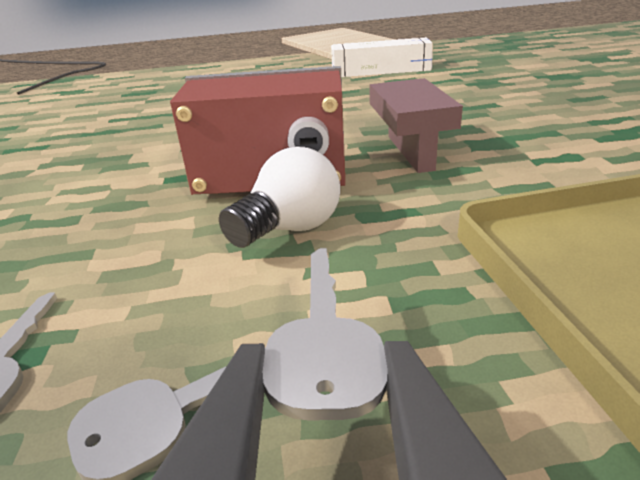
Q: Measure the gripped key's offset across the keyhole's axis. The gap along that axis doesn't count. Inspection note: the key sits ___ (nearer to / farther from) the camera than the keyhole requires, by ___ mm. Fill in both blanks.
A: Farther from, 4.9 mm

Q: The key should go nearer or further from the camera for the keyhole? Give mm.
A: Nearer, 4.9 mm.

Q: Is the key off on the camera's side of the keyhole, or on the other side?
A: the other side

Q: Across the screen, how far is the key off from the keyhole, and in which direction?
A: 5.6 mm to the right

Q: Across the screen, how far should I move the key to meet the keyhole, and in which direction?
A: 5.6 mm to the left

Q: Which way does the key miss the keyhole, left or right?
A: right
